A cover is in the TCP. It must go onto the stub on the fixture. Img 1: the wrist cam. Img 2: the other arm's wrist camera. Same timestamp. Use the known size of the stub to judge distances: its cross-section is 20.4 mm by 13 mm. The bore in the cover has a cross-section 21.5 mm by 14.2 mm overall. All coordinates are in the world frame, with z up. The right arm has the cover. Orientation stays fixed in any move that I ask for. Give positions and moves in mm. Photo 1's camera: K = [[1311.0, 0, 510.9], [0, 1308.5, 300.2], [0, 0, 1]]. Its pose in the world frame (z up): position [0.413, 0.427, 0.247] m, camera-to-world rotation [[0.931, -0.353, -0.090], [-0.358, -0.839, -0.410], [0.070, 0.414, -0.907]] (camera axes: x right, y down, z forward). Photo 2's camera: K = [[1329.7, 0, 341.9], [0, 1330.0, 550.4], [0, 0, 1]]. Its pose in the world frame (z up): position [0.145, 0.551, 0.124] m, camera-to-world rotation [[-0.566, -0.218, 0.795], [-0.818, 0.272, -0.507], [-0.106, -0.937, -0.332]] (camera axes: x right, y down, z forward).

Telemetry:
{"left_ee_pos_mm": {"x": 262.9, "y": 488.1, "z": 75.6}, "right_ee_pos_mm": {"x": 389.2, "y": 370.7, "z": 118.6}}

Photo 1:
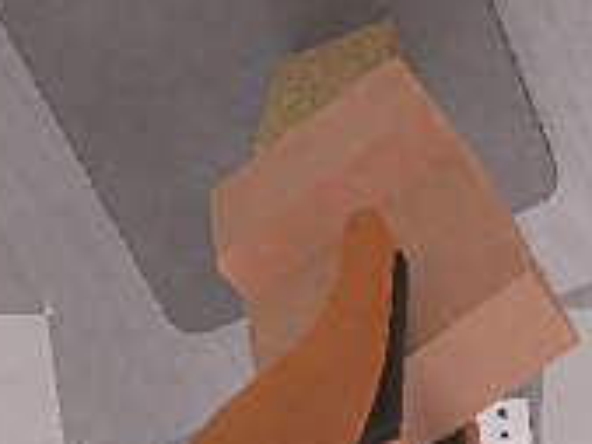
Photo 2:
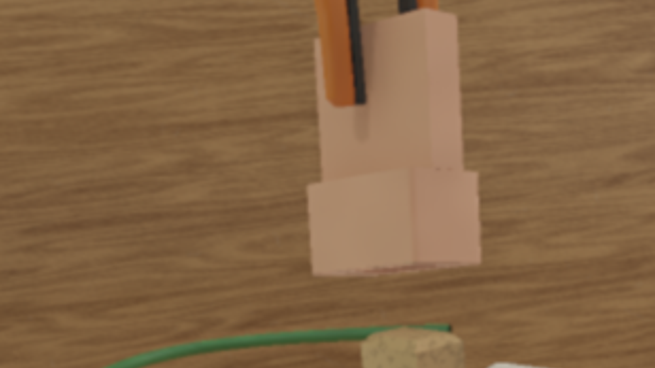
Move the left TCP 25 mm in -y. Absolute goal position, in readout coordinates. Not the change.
{"x": 262.9, "y": 463.1, "z": 75.6}
